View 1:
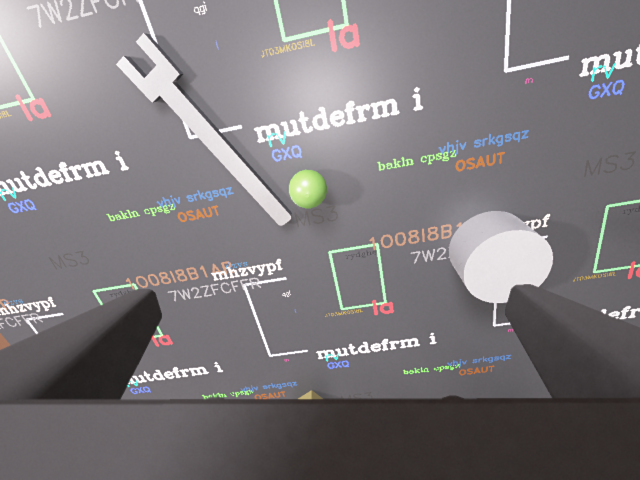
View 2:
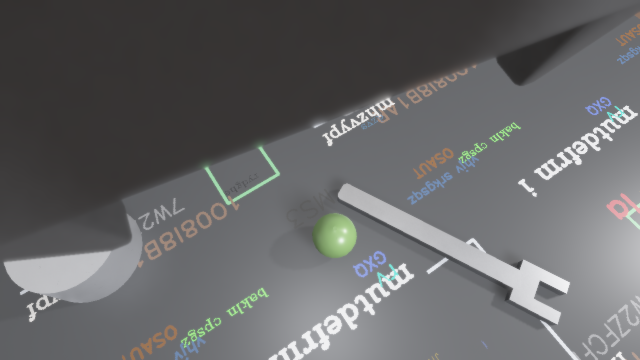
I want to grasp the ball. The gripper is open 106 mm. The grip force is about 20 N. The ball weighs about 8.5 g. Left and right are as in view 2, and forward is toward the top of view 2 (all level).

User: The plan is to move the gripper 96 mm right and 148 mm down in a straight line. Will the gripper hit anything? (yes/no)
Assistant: no
